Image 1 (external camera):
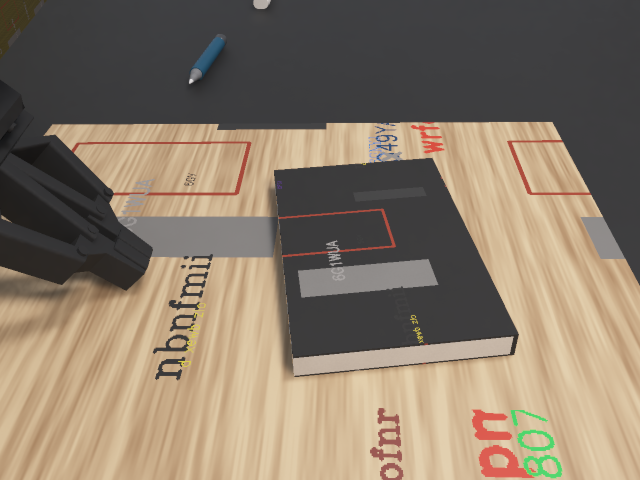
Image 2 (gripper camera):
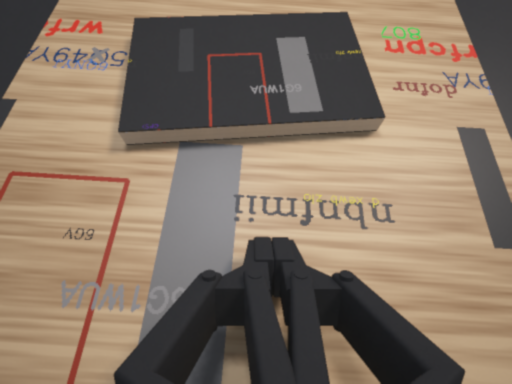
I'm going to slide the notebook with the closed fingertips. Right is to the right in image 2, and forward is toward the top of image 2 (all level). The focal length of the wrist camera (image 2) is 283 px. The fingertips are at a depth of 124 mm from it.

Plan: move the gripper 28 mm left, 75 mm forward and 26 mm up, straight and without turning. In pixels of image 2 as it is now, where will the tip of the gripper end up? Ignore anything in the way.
[212, 81]

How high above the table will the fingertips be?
32 mm

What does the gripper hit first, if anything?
Nothing

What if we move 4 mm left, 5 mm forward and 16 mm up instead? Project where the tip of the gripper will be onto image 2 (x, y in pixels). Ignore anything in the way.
[262, 232]

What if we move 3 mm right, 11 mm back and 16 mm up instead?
[283, 273]

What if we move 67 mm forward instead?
[268, 130]
